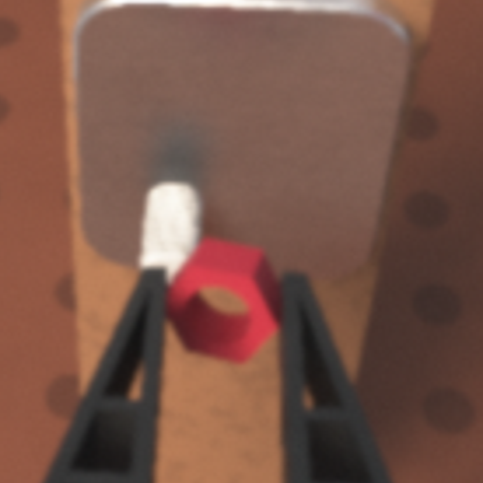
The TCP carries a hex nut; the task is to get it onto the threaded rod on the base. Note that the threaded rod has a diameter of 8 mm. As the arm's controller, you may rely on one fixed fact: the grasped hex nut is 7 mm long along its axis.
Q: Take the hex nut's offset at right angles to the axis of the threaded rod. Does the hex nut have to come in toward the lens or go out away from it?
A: out

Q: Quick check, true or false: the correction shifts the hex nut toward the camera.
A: False

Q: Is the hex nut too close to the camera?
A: Yes.

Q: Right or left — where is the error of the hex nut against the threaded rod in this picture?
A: Right

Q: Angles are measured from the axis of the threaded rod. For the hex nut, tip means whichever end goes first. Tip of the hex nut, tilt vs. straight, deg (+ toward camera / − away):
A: -21°

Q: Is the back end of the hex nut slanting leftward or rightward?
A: It slants leftward.

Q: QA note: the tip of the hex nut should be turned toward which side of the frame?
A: Left

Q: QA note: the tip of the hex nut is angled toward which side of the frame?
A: Right
